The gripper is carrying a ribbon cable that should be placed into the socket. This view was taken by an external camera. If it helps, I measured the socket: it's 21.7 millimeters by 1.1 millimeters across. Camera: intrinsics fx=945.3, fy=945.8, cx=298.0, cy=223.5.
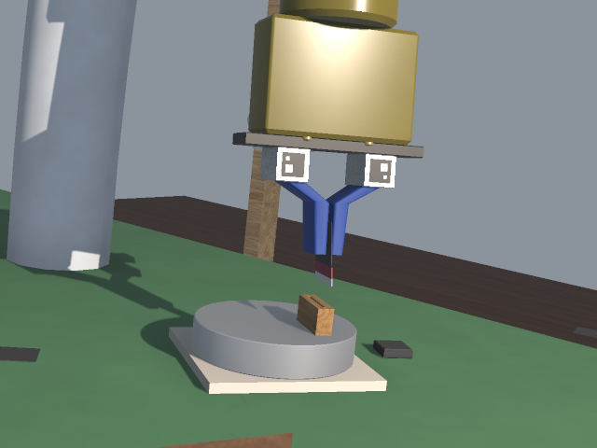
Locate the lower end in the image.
[323, 282]

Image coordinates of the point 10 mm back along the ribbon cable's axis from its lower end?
[323, 263]

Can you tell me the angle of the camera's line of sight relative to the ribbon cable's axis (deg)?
76.1 degrees

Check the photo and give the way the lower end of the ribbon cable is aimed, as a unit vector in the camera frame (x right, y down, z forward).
[0.02, 0.98, 0.18]

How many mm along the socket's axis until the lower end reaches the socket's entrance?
12 mm

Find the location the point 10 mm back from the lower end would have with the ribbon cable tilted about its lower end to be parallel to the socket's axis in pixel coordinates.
[325, 263]

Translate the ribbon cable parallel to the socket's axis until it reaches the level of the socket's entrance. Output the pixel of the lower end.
[321, 304]

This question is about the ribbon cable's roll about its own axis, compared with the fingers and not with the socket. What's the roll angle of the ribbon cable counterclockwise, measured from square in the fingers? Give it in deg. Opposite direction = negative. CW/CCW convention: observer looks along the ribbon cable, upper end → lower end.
1.8

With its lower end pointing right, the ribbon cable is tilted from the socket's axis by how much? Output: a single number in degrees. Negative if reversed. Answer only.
7.0

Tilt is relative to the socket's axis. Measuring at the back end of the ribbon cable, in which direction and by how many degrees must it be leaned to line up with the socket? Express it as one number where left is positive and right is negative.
-7.0°

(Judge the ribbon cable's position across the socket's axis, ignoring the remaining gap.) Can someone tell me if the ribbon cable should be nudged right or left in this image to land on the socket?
It should be nudged left.

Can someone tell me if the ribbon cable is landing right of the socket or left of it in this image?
It's landing right of it.

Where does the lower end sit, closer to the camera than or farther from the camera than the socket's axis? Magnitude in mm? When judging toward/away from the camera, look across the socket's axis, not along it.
Hard to tell from this view: somewhere between 13 mm closer and 3 mm closer. A closer look or another angle would help.
